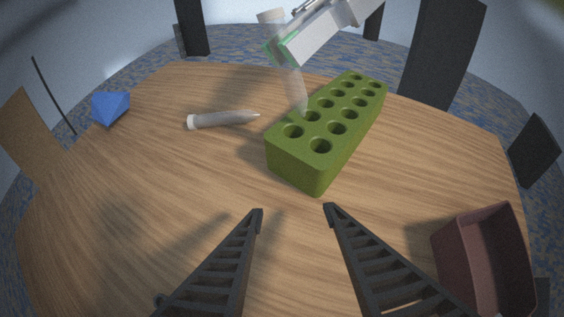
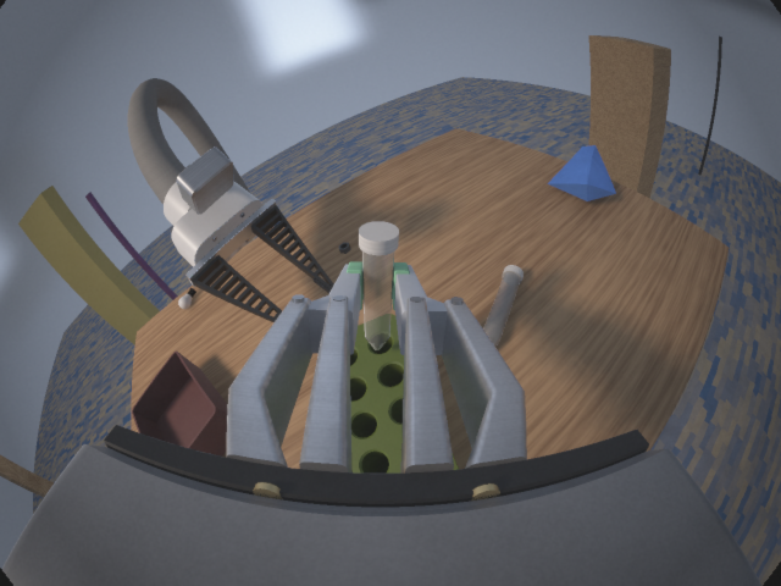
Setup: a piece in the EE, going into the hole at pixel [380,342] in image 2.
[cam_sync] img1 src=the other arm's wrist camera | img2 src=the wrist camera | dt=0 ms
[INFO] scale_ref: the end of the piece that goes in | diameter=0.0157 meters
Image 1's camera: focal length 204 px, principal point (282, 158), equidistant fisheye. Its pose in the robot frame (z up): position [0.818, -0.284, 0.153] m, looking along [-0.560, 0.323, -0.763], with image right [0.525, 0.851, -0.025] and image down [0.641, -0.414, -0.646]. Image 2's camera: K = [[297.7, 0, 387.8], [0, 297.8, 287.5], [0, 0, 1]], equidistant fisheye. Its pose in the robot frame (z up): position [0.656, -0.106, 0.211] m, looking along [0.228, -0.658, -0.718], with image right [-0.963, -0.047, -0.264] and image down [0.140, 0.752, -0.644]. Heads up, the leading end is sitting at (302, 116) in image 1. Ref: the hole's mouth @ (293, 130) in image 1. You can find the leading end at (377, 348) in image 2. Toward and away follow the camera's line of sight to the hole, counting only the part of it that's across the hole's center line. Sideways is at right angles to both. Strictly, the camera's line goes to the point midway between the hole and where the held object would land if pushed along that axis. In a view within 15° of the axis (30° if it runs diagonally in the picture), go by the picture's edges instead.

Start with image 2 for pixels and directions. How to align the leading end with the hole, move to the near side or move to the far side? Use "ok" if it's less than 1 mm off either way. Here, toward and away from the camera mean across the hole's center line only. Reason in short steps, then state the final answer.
Image 2: leading end at (377, 348), hole at (380, 342)
Image 1: leading end at (302, 116), hole at (293, 130)
Let g be the gap along the axis, d the offset away from image 2's camera, and s the offset to the right in image 2
s ≈ -3.9 mm
In image 2 it looks -2.1 mm out along the axis: 0.58 g + 0.82 d + 0.01 s = -2.1
In image 1 it looks 11.8 mm out along the axis: 0.74 g - 0.6 d + 0.29 s = 11.8
Solving: g = 9.8 mm, d = -9.5 mm
Final answer: far side
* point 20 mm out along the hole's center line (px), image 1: (293, 110)
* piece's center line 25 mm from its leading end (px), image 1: (294, 88)
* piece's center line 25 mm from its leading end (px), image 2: (377, 322)
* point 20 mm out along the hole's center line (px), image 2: (371, 327)
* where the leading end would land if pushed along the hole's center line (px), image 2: (381, 355)
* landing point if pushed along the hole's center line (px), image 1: (302, 125)
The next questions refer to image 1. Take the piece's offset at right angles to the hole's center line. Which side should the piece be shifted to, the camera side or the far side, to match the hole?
The camera side, 7.0 mm.
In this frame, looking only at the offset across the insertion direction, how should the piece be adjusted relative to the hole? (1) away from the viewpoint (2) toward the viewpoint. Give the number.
2
